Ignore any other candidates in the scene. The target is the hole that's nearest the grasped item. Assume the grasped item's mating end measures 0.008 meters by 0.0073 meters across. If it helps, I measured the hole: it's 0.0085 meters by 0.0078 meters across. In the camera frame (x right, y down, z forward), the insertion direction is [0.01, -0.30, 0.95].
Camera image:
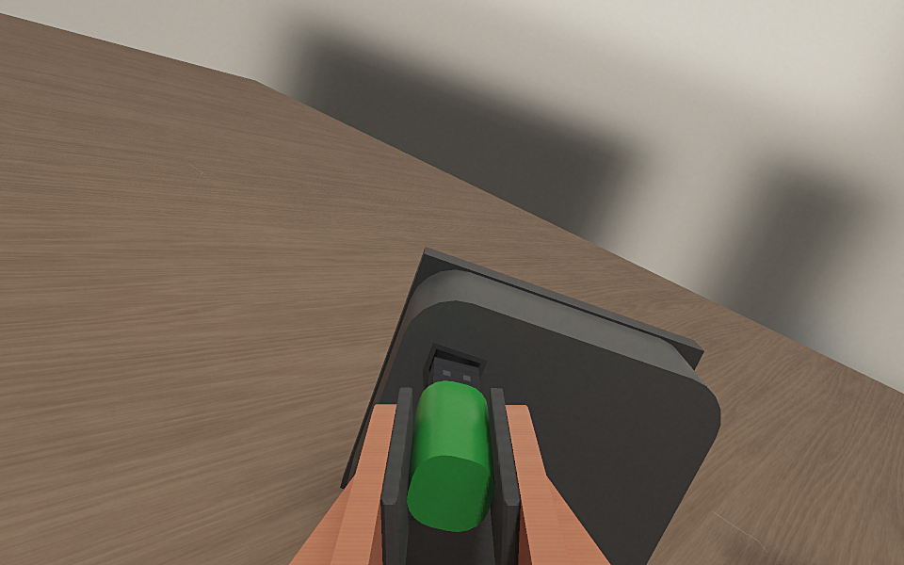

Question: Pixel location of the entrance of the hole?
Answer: [451, 374]

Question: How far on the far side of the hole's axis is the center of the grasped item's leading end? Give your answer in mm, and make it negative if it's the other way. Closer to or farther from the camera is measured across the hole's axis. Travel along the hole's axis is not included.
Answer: 0.0

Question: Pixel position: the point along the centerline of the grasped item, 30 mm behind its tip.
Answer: [450, 478]

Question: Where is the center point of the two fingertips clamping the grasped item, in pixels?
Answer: [450, 433]

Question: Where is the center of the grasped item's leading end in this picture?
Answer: [451, 379]

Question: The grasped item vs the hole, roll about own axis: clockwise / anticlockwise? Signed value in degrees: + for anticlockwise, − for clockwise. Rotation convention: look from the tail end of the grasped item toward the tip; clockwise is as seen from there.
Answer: 5

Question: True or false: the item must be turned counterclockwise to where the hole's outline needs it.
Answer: False

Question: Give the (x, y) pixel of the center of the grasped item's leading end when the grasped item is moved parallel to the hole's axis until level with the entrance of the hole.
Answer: [451, 374]

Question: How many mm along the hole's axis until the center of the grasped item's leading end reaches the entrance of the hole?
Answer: 2.1 mm

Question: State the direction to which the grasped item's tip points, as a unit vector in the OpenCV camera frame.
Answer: [0.01, -0.30, 0.95]
